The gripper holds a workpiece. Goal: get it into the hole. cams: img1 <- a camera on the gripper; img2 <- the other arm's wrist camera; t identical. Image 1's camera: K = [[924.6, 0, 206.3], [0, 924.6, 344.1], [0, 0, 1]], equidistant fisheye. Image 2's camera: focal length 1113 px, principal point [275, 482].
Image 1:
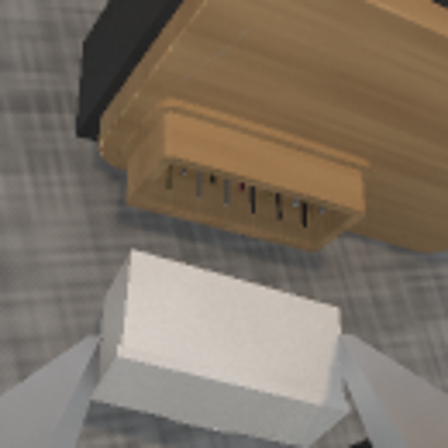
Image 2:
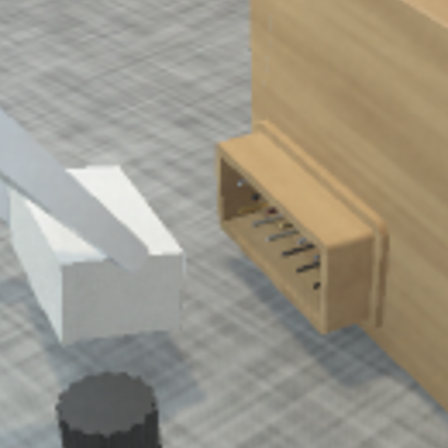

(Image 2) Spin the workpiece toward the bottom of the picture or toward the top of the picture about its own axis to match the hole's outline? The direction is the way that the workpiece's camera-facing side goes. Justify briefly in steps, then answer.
Across its leading end, its midline runs from [148, 279] to [150, 206]
Matched to the hole, that would run from [147, 277] to [151, 207]
So it's rolled about 5° toward the top of the picture
Answer: down
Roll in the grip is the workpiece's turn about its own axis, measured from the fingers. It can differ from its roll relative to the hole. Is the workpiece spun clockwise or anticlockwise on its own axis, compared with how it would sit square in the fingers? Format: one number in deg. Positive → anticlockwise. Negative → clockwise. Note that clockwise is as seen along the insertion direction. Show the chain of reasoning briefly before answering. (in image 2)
Across its leading end, its midline runs from [148, 279] to [150, 206]
Square in the fingers, that would run from [152, 283] to [145, 202]
So it's rolled about 23° clockwise
Answer: -23
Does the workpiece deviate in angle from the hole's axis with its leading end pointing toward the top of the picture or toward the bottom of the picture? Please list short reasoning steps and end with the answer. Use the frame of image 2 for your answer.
Leading end at [149, 243]
20 mm back along its center line: [41, 252]
If it were straight, that would be at [46, 272]
The difference has a component of 20.7 px toward the top of the picture
At about 5.79 px/mm, that's 20.7 / 5.79 = 3.6 mm
Its back end leans asin(3.6 / 20) = 10° that way, so its leading end points toward the bottom of the picture
Answer: down
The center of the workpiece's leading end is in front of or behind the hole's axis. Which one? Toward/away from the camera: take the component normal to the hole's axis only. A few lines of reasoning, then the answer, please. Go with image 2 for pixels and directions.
Image 2: leading end at [149, 243], hole at [267, 235]
Image 1: leading end at [222, 300], hole at [247, 208]
Let g be the gap along the axis, d the offset away from image 2's camera, and s the offset downward in image 2
s ≈ -4.7 mm
In image 2 it looks 21.4 mm out along the axis: 0.92 g + 0.4 d = 21.4
In image 1 it looks -4.9 mm across the axis (right is positive): -1.0 d + 0.07 s = -4.9
Solving: g = 21.3 mm, d = 4.6 mm
Answer: behind
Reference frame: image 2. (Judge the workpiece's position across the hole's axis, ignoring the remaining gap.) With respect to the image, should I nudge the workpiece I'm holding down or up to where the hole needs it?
down
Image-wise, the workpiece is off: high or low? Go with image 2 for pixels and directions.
High
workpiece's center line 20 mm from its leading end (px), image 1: [219, 399]
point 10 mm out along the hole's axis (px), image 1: [249, 254]
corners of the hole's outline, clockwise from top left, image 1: [171, 163], [354, 215], [312, 247], [137, 202]
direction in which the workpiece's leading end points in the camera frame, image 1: [0.03, -0.84, 0.54]
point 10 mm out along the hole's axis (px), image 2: [220, 249]
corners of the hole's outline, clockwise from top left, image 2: [219, 154], [321, 252], [319, 322], [222, 221]
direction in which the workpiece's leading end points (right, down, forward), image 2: [0.92, -0.16, 0.36]
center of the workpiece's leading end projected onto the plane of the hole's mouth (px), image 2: [251, 214]
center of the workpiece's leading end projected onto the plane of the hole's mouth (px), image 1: [221, 197]
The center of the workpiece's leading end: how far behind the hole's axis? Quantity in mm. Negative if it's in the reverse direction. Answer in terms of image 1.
-4.3
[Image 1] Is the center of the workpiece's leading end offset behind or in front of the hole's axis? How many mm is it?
in front, 4.3 mm
